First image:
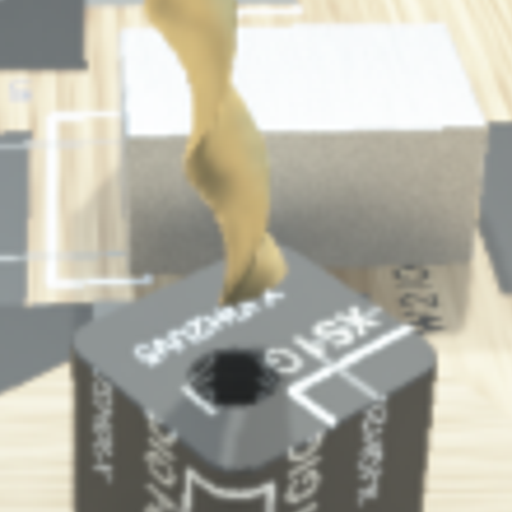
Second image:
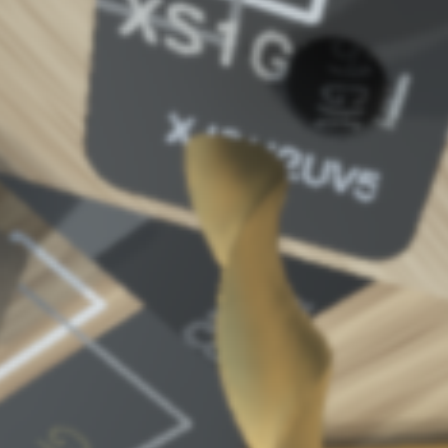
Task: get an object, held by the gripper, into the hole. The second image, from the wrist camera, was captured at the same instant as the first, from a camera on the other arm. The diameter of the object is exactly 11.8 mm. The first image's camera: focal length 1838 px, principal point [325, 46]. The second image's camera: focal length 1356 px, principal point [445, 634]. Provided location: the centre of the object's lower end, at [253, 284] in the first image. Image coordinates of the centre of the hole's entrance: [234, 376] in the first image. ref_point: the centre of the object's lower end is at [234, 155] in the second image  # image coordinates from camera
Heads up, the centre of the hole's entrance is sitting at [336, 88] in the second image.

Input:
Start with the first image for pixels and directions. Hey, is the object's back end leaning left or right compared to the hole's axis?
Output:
Left
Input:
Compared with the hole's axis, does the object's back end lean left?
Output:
Yes
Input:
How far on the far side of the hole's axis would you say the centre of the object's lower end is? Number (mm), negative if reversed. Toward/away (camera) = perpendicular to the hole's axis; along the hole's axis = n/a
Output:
11.8
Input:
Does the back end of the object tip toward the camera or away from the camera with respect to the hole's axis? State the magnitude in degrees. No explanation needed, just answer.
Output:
Toward, 13 degrees
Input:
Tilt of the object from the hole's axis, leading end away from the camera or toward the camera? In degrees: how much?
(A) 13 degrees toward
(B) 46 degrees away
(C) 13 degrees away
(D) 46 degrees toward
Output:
C
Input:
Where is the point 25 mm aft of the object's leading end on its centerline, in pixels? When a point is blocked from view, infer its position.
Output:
[226, 166]
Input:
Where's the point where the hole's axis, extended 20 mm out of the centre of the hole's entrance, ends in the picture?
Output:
[238, 262]
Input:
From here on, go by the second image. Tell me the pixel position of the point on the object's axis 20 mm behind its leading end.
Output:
[258, 269]
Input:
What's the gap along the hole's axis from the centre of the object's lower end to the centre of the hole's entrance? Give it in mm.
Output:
7.7 mm
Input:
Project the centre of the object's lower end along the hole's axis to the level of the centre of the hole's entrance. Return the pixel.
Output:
[245, 116]
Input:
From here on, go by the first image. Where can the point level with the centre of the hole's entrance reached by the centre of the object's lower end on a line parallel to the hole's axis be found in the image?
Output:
[251, 327]
